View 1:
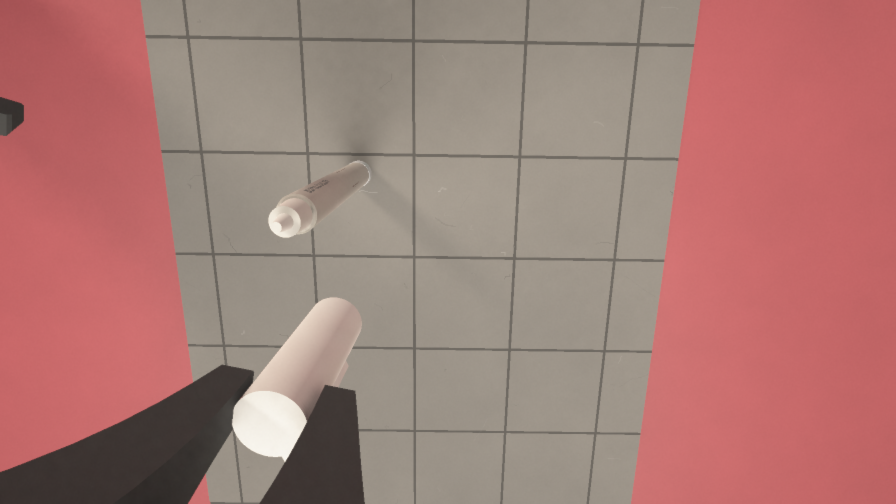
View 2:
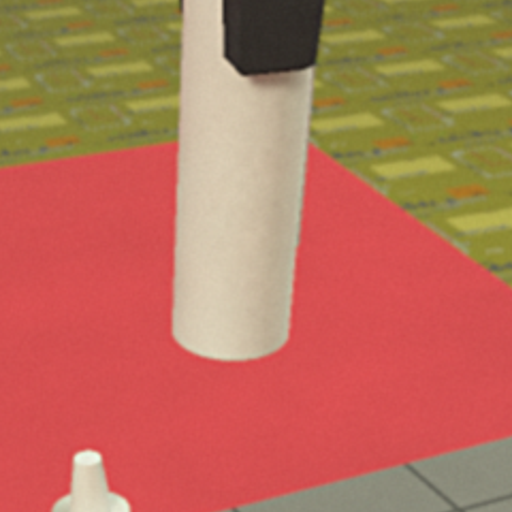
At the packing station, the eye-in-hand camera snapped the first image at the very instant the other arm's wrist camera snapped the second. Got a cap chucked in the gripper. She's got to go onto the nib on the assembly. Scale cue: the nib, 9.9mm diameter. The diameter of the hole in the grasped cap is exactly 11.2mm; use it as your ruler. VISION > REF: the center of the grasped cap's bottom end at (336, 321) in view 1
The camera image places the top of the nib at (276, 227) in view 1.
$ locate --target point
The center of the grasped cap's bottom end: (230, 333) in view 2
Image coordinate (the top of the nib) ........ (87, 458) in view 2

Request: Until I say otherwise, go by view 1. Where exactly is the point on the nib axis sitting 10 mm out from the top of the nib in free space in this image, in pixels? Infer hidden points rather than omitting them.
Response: (262, 236)
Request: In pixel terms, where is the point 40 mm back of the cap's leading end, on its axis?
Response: (279, 409)
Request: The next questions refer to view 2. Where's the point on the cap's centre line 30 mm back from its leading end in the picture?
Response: (245, 92)
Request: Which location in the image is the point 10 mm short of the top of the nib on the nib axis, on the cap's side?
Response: (82, 378)
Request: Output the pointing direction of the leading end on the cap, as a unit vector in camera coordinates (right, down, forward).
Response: [0.01, 0.80, 0.60]
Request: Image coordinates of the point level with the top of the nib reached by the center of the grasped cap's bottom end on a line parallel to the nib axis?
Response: (229, 357)
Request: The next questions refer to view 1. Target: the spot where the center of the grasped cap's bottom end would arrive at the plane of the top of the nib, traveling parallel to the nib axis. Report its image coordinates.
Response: (338, 316)
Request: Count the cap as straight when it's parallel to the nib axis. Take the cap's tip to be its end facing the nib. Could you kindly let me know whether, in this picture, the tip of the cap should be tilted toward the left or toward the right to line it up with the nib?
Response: The tip should be tilted toward the left.
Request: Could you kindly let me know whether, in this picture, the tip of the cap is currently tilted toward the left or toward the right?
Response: The tip is tilted toward the right.
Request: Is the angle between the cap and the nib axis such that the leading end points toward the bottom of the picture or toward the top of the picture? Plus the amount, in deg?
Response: up, 1°
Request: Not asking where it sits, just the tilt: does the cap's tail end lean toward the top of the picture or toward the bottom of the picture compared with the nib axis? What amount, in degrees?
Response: down, 1°
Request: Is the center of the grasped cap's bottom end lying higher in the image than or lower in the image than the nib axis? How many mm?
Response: lower, 25 mm
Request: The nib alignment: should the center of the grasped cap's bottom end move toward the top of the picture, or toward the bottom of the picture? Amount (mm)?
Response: up, 25 mm
